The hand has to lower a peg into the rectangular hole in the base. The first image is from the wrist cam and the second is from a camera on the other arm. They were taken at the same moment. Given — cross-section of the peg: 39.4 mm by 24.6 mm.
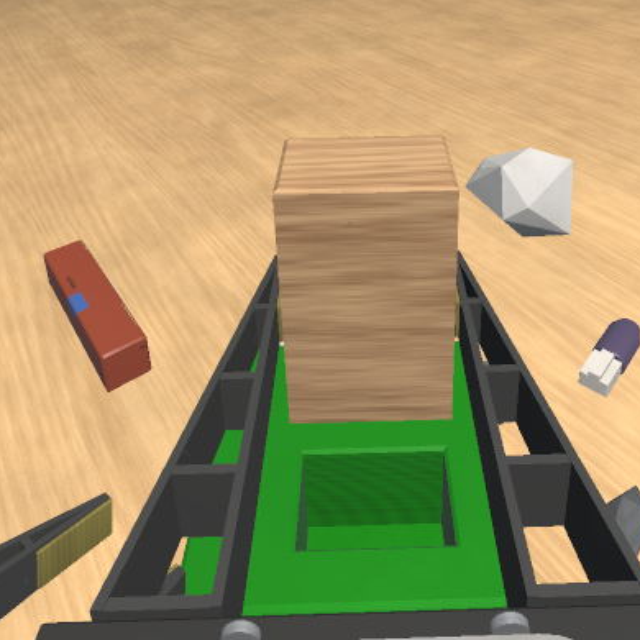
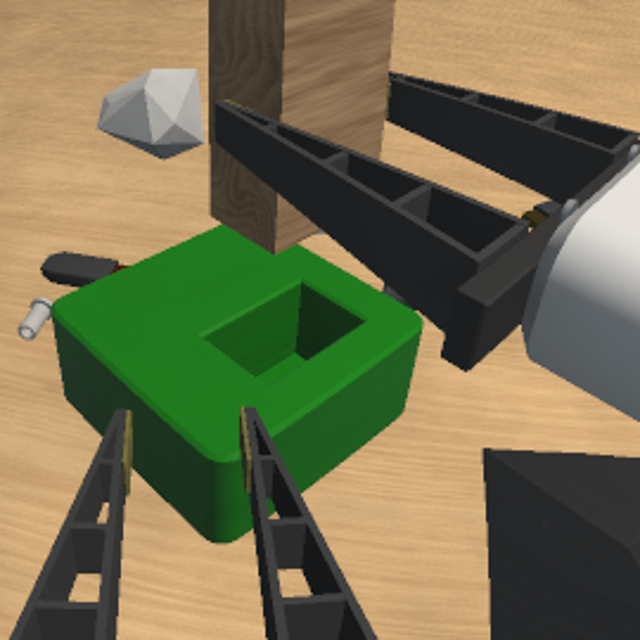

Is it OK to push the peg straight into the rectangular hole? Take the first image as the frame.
Yes. It's lined up and straight, so slide it straight in.
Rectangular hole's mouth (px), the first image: (374, 494)
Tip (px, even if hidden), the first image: (370, 384)
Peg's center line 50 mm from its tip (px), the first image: (366, 220)
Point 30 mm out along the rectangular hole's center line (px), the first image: (372, 414)
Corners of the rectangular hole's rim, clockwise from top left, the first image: (302, 452), (443, 448), (456, 543), (294, 547)
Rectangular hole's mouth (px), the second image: (286, 327)
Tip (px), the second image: (294, 212)
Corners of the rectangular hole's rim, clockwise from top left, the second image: (202, 334), (301, 279), (366, 319), (266, 383)
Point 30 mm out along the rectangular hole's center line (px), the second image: (292, 244)
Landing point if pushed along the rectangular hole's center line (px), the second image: (285, 328)
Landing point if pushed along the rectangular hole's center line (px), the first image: (372, 496)
